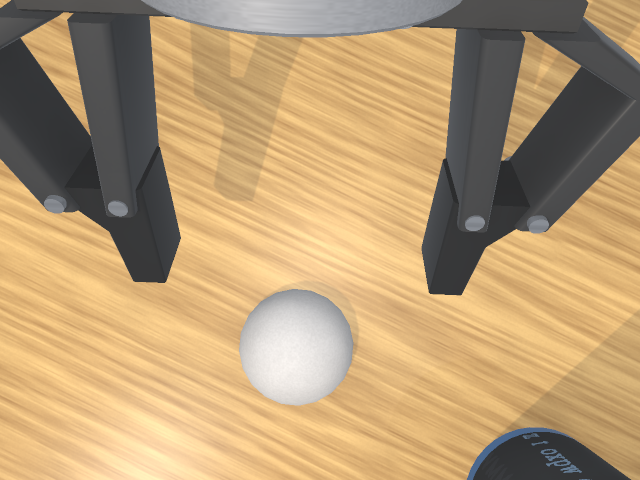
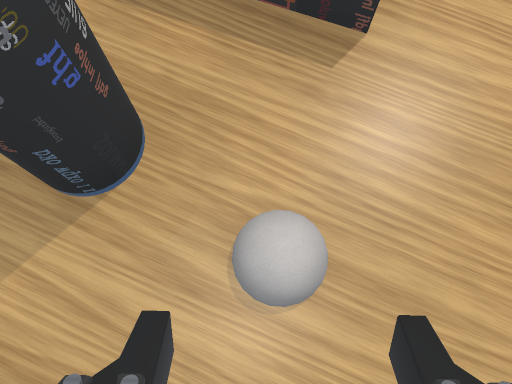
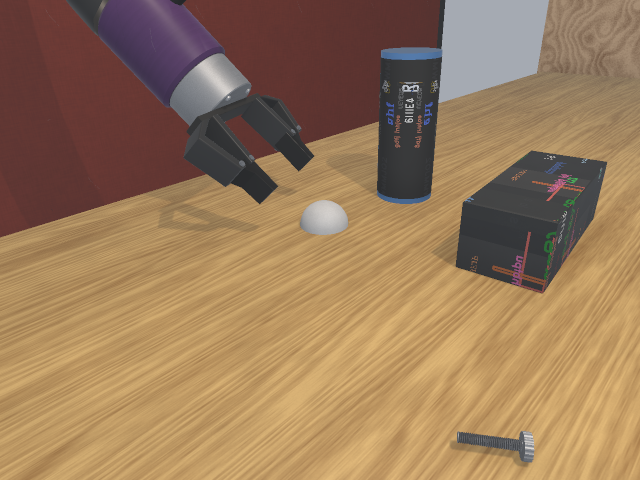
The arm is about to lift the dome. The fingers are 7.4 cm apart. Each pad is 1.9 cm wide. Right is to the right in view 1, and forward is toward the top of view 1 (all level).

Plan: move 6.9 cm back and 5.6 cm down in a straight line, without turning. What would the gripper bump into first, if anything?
The table
